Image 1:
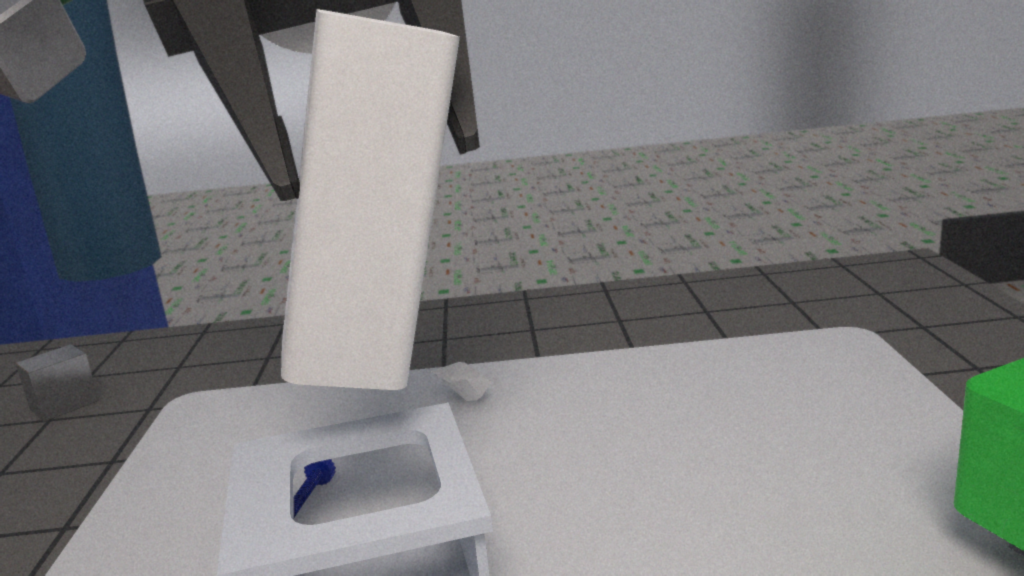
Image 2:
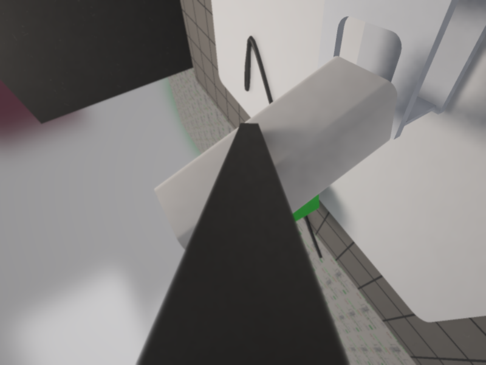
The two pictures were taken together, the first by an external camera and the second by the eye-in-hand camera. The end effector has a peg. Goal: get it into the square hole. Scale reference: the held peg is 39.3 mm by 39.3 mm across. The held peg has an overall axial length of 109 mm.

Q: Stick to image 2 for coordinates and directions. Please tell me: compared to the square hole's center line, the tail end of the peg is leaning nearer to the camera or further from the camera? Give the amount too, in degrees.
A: 11° further
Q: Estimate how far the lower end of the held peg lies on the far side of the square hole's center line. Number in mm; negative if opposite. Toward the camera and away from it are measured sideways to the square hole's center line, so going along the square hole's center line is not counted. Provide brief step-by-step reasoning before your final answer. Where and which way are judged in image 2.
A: Image 2: tip at (361, 100), square hole at (360, 64)
Image 1: tip at (342, 361), square hole at (363, 473)
Let g be the gap along the axis, d the offset away from image 2's camera, and s the offset downward in image 2
s ≈ 17.6 mm
In image 2 it looks 4.4 mm out along the axis: 0.71 g + 0.7 d - 0.05 s = 4.4
In image 1 it looks 36.8 mm out along the axis: 0.86 g - 0.38 d + 0.34 s = 36.8
Solving: g = 27.0 mm, d = -19.9 mm
=> -19.9
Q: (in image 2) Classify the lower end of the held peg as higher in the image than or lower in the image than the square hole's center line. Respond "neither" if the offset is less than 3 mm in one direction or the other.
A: lower
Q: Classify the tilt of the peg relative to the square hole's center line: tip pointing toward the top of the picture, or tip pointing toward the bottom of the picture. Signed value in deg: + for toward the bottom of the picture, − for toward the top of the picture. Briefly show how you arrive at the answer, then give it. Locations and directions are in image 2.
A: Tip at (361, 100)
50 mm back along its center line: (282, 158)
If it were straight, that would be at (279, 140)
The difference has a component of 20.2 px toward the bottom of the picture
At about 2.08 px/mm, that's 20.2 / 2.08 = 9.7 mm
Its tail end leans asin(9.7 / 50) = 11° that way, so its tip points toward the top of the picture
=> -11
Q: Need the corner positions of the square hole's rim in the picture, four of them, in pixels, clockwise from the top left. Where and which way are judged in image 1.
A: (290, 452), (423, 426), (445, 497), (289, 530)
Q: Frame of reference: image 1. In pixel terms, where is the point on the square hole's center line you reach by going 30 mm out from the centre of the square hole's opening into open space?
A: (348, 387)
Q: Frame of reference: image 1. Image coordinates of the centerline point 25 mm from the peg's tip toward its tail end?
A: (352, 290)
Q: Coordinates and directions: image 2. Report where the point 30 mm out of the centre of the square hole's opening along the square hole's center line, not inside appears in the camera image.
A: (320, 82)
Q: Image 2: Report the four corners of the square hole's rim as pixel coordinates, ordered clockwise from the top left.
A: (339, 12), (406, 36), (380, 114), (329, 84)
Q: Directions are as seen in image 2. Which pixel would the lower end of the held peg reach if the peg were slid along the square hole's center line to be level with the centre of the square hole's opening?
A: (399, 81)
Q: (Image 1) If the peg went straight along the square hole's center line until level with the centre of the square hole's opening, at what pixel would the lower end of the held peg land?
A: (355, 433)
